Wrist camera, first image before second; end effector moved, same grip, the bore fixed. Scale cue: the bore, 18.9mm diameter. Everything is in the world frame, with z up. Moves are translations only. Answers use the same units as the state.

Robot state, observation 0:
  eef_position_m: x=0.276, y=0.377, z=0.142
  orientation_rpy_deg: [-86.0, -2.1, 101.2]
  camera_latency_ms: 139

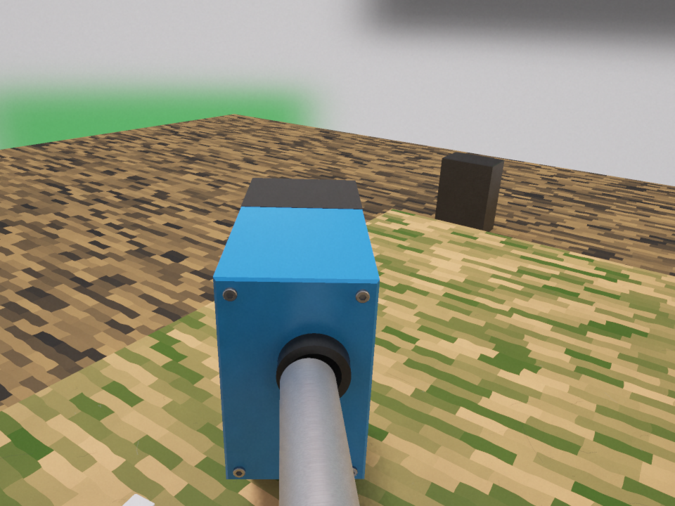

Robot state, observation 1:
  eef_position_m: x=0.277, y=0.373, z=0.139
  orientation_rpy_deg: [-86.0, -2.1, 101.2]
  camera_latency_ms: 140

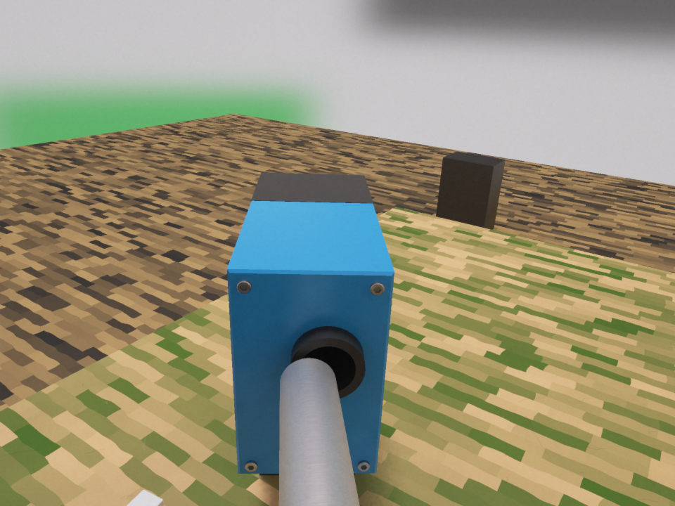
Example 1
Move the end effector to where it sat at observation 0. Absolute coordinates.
x=0.276, y=0.377, z=0.142
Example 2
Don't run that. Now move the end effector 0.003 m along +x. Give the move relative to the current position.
x=0.003, y=0.000, z=0.000
